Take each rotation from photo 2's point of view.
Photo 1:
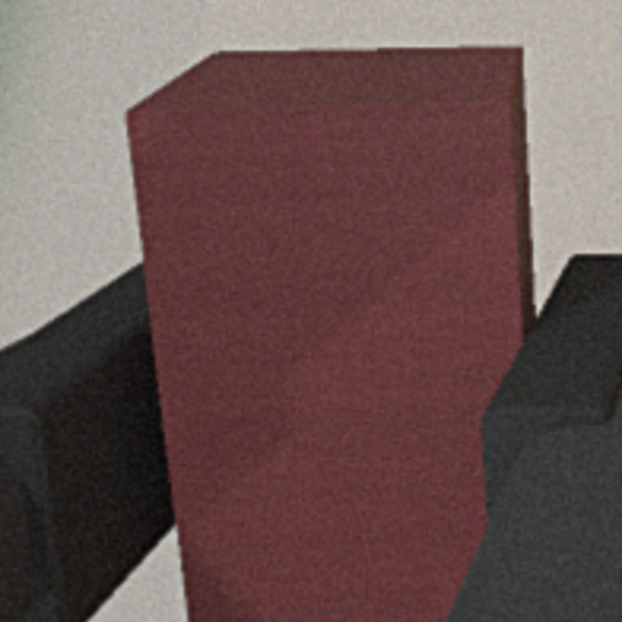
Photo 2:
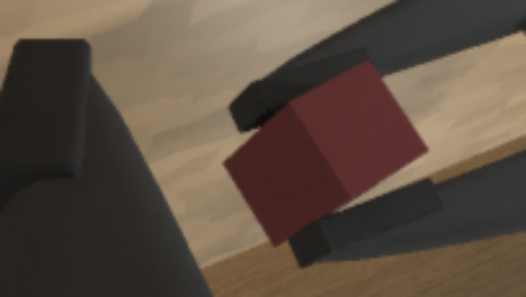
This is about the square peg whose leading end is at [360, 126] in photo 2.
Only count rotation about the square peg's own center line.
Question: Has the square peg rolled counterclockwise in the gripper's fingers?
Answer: yes

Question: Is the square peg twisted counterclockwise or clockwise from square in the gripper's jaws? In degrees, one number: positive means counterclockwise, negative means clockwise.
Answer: 8.8
